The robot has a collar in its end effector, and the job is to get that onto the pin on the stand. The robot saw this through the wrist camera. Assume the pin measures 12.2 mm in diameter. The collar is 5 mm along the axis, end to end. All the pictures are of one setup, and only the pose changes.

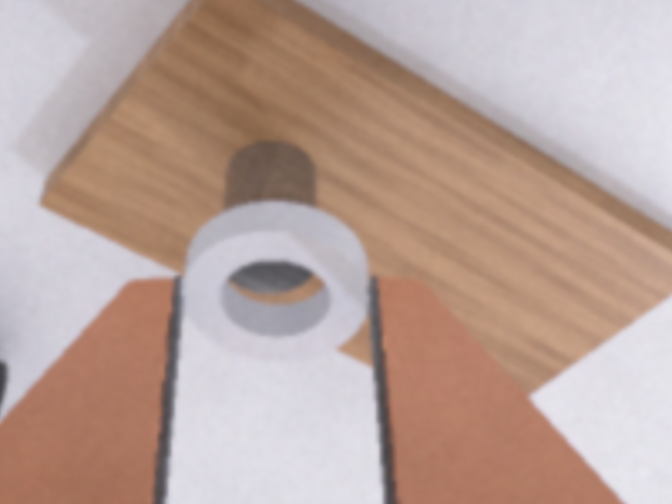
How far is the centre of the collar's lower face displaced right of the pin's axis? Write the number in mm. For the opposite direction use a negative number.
1.1
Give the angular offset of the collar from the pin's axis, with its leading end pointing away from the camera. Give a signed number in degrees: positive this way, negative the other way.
2
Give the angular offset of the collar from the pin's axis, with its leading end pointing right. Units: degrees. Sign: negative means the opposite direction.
1
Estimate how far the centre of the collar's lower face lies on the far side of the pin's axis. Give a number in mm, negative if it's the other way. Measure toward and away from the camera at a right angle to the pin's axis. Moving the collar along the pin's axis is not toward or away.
-2.0

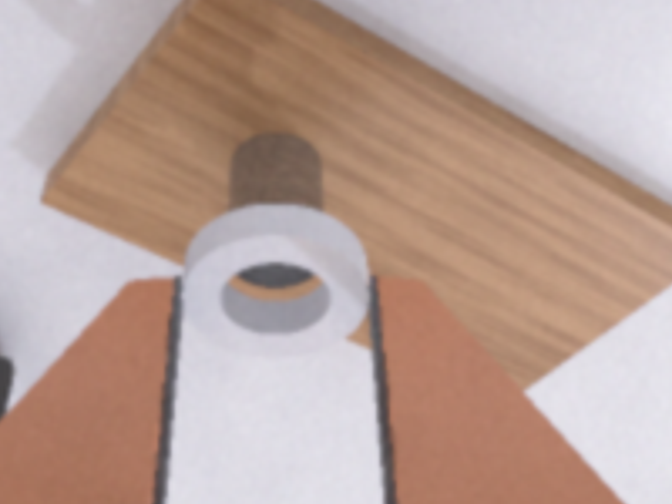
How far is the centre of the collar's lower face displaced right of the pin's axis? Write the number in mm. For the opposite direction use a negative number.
0.0
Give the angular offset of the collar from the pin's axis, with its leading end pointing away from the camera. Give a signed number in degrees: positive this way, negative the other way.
0
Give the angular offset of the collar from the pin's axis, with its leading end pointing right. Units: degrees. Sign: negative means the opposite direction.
0
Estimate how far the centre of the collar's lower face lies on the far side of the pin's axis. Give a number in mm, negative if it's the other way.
0.0

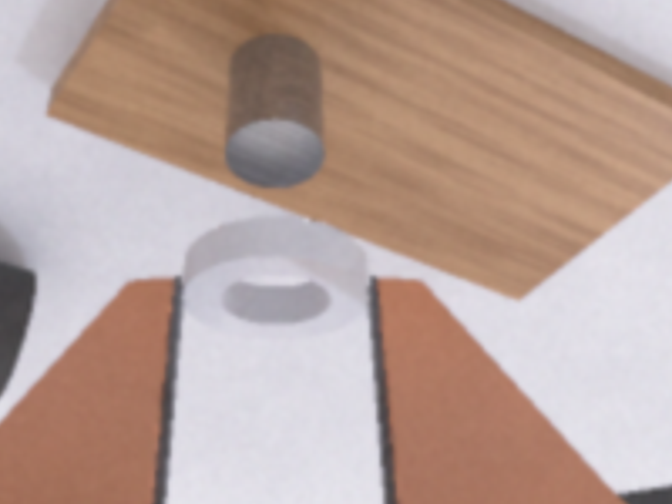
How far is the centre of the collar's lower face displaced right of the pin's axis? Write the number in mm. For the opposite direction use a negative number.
0.2
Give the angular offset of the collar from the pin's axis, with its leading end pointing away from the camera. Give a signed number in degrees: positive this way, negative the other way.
-9
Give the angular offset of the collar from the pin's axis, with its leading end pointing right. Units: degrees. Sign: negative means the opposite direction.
0
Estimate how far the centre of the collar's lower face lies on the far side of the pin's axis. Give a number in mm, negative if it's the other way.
7.2

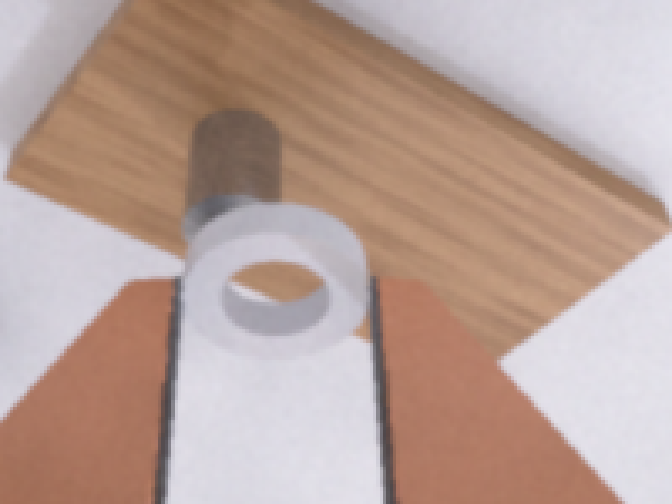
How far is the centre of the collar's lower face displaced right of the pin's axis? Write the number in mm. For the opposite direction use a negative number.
5.3
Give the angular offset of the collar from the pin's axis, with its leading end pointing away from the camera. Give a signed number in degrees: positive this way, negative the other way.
2
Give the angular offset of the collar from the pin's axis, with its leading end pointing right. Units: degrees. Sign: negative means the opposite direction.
0
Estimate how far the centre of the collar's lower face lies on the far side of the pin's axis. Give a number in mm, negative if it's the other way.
1.0

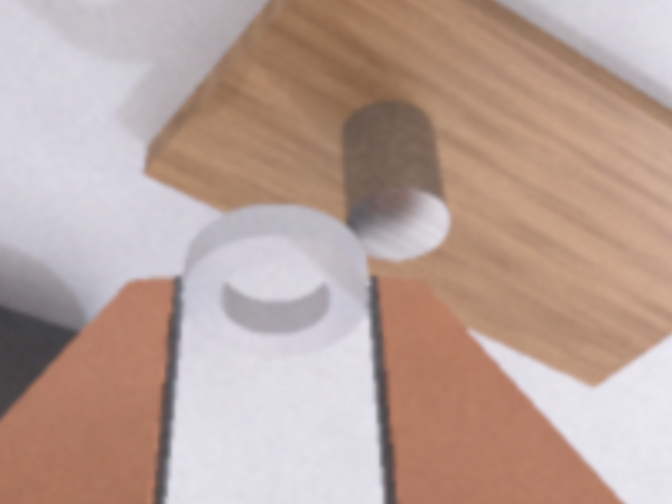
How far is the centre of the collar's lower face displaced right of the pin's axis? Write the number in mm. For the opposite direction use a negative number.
-14.6
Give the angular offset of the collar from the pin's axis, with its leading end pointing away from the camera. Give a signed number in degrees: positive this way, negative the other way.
0
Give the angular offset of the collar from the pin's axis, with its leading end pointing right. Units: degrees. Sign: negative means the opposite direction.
0
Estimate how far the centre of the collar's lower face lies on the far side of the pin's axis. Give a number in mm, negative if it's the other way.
4.0

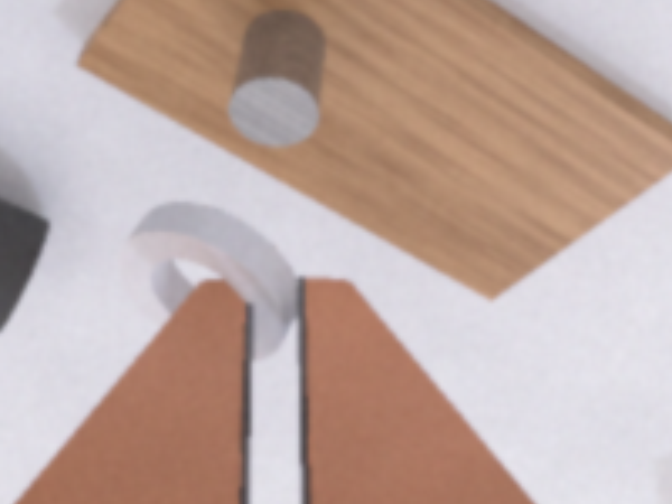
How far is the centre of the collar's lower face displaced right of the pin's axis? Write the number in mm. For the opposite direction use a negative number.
-3.4
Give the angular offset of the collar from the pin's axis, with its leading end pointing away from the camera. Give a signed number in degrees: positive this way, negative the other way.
-4
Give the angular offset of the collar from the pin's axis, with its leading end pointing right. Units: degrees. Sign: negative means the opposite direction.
18
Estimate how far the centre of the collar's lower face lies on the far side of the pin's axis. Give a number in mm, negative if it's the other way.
3.0

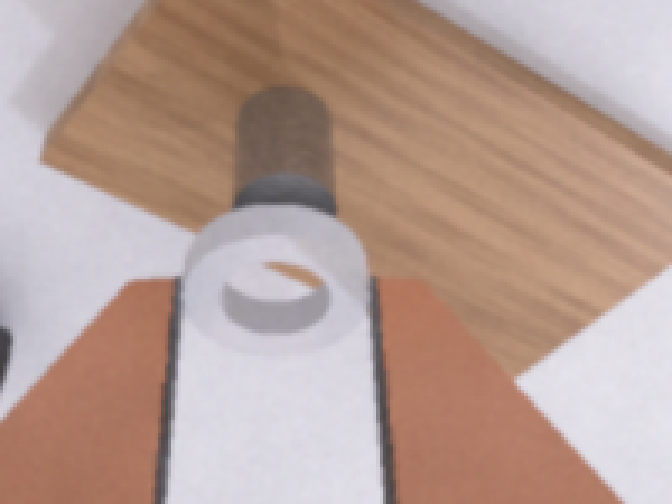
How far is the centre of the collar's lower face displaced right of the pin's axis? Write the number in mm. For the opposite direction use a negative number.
-1.0
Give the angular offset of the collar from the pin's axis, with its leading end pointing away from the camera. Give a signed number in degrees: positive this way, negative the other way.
0
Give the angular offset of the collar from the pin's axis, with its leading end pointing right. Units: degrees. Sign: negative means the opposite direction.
0
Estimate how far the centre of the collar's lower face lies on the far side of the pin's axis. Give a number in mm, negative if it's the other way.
7.8

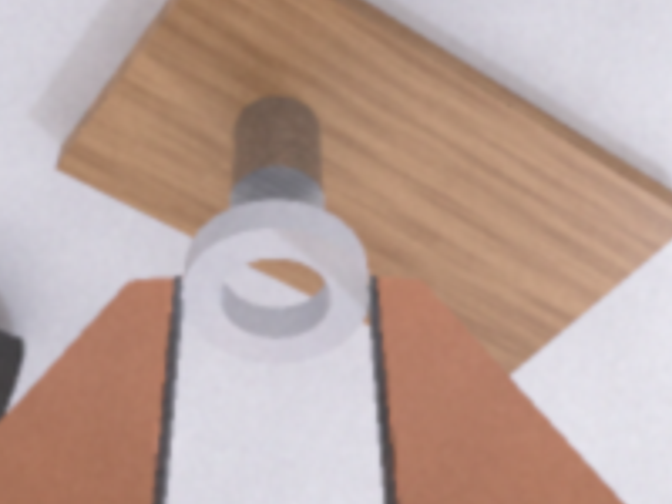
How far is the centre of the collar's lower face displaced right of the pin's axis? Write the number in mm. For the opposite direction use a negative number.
-0.1
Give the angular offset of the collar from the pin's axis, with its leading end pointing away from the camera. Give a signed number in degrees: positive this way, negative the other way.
1
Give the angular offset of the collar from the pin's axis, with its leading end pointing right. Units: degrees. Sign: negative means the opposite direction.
0
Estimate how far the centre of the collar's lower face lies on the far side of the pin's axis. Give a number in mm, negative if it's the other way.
-0.2
